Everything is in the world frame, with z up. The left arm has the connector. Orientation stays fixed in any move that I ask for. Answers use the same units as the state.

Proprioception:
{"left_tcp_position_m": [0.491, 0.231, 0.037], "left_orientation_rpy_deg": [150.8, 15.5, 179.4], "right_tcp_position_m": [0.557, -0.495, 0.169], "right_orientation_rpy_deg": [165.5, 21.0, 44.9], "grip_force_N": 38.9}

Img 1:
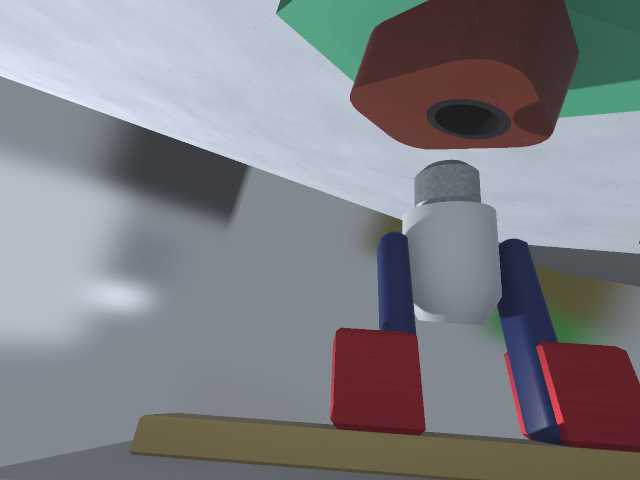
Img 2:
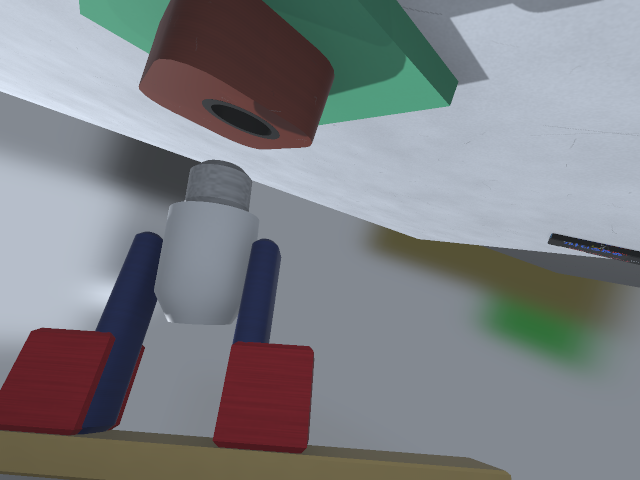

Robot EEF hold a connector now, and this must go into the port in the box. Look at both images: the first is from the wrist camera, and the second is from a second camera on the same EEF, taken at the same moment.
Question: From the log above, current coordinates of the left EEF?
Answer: [0.491, 0.231, 0.037]
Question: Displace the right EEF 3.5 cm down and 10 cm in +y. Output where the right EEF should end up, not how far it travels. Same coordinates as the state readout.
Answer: [0.557, -0.395, 0.134]
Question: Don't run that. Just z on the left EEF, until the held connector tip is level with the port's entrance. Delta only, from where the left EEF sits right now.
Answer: [0.000, 0.000, -0.015]
